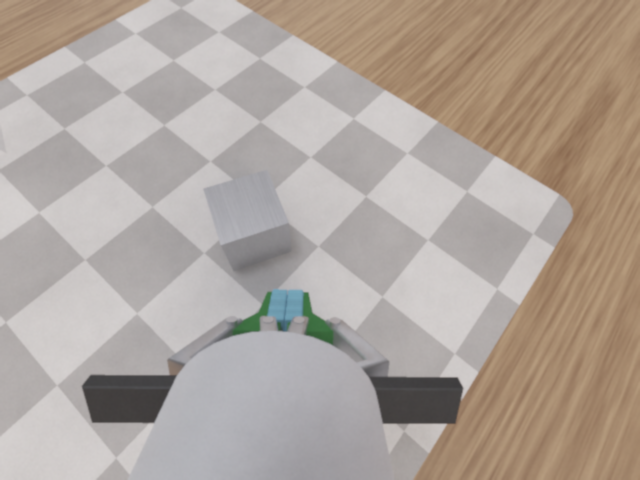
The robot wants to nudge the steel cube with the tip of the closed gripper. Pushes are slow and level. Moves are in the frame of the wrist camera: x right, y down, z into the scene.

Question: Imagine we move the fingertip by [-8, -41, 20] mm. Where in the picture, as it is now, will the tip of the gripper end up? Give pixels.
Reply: [277, 221]

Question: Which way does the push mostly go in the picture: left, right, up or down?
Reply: up

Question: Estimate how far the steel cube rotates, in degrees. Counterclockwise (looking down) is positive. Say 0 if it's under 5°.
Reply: 14
